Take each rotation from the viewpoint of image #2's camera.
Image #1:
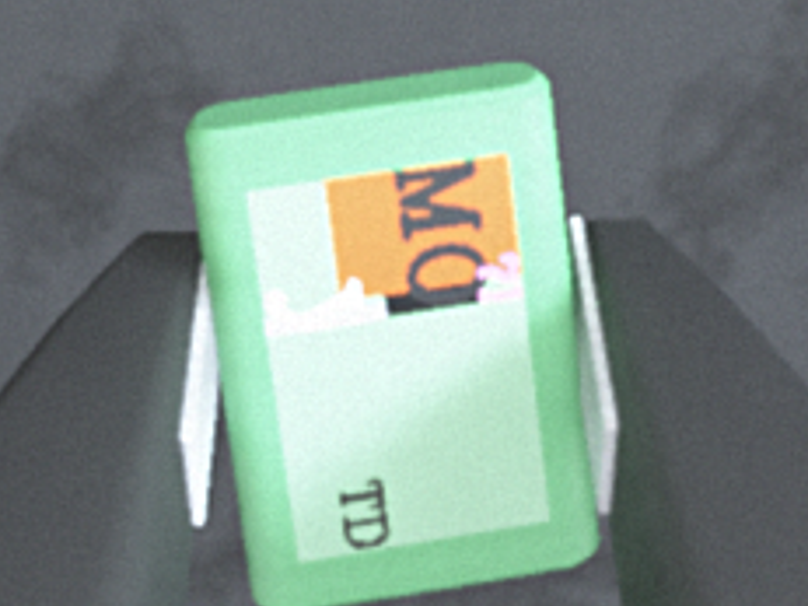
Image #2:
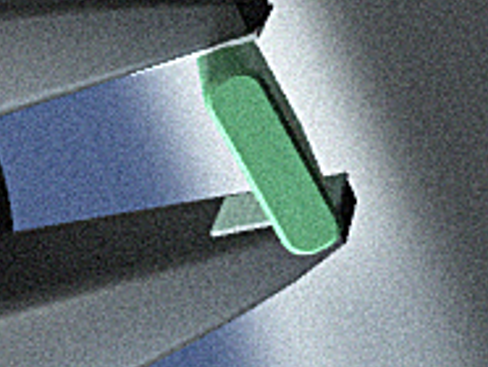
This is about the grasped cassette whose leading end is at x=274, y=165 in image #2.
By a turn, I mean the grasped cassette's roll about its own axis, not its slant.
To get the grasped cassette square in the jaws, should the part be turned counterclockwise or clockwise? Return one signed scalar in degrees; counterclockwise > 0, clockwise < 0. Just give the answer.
-4
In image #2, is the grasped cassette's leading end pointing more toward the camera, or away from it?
Toward
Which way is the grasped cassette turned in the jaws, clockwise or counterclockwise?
Counterclockwise
